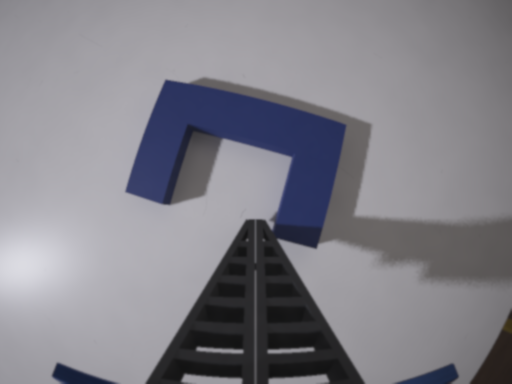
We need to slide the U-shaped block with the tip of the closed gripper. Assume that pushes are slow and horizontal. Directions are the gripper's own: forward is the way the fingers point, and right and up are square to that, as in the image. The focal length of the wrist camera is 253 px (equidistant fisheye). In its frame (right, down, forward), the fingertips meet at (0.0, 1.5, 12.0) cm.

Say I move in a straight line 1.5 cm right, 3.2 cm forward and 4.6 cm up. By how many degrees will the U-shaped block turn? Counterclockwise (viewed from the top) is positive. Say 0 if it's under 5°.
18

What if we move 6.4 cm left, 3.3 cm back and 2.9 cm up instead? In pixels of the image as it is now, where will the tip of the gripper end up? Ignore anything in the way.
(81, 208)
